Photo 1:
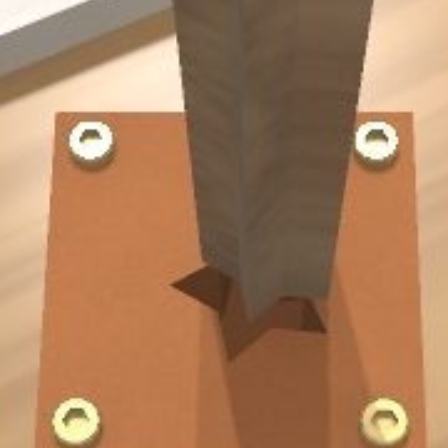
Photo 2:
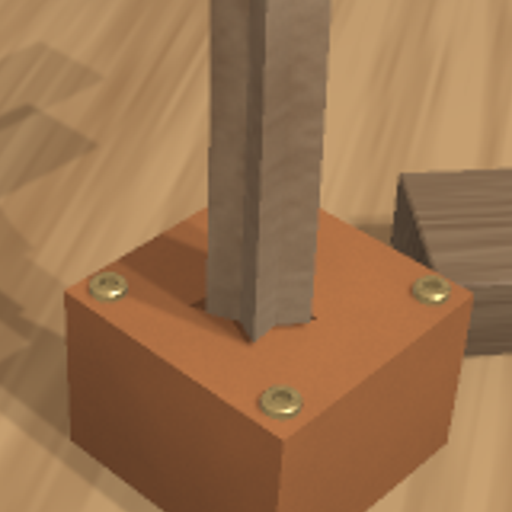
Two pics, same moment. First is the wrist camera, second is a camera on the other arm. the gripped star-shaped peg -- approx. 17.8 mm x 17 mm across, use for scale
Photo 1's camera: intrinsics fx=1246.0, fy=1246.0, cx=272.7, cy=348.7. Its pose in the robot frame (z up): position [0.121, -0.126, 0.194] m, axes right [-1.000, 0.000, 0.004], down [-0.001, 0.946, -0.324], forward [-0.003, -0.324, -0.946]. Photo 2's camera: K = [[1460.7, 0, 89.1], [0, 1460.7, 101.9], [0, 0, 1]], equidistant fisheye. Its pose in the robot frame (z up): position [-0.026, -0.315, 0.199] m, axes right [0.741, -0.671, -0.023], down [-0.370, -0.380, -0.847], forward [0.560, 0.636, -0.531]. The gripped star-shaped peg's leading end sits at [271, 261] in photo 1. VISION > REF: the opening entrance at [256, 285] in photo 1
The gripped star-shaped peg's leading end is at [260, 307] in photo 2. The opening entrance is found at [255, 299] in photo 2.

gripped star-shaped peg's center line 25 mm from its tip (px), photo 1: [273, 178]
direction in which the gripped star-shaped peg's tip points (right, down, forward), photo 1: [-0.01, 0.32, 0.95]
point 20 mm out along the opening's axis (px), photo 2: [260, 206]
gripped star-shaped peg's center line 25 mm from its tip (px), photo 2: [265, 188]
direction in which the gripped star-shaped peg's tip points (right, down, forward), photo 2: [0.03, 0.85, 0.53]
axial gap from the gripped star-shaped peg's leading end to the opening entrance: 1.3 mm
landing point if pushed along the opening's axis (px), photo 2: [260, 312]
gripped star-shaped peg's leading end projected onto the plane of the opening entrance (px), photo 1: [271, 265]
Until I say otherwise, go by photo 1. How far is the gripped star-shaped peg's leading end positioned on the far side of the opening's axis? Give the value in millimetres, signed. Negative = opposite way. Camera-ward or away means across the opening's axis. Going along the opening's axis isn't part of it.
+2.9
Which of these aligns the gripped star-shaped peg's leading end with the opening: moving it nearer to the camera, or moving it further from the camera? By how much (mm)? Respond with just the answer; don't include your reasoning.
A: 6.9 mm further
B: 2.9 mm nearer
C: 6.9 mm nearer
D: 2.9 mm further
B
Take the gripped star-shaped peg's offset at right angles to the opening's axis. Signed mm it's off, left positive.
-2.0 mm
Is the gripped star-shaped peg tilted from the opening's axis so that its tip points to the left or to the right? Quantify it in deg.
left, 0.5°
